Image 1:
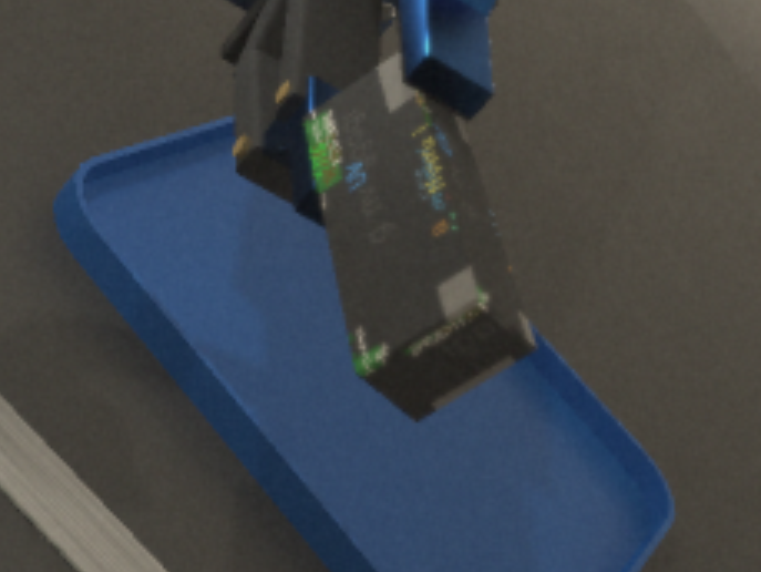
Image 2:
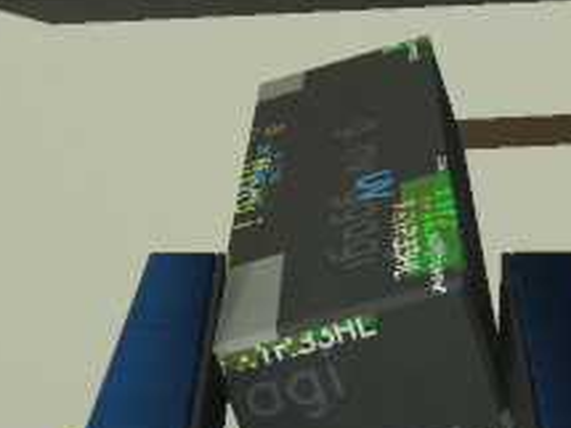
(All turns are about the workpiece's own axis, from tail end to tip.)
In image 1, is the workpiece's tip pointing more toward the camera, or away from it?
toward
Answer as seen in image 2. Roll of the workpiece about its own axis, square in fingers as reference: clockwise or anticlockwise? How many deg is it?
anticlockwise, 17°
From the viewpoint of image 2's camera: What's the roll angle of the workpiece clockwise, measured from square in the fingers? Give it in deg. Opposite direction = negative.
-17
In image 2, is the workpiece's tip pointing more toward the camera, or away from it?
away
